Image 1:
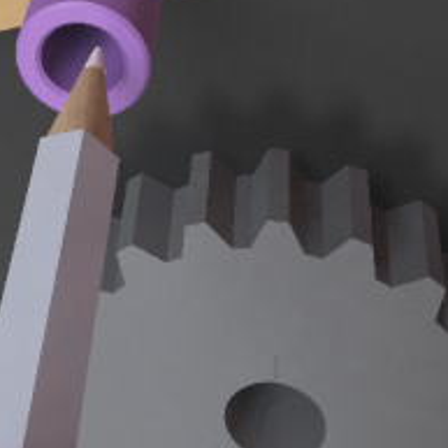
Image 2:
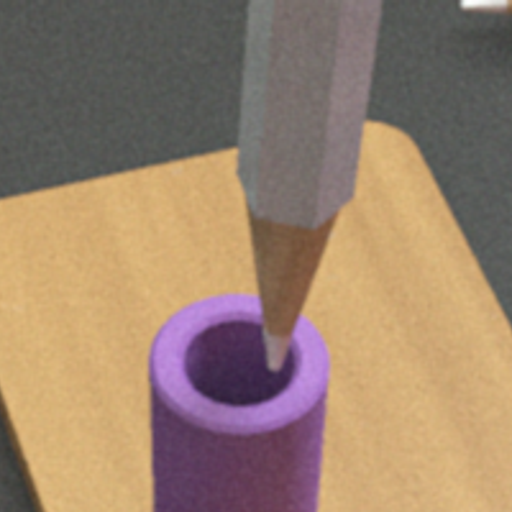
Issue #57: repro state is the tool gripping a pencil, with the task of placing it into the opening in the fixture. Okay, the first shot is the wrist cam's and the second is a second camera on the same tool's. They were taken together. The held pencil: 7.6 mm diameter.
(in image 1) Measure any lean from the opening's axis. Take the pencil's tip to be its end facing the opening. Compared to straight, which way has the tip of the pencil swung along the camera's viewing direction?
Away from the camera

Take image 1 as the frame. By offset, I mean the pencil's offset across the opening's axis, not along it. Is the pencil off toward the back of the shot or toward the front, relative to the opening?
Toward the front

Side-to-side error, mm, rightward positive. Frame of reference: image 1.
1 mm

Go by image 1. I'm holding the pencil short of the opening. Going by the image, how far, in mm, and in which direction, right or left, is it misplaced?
1 mm, right

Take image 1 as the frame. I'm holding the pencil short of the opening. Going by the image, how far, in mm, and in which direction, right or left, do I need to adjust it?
1 mm, left
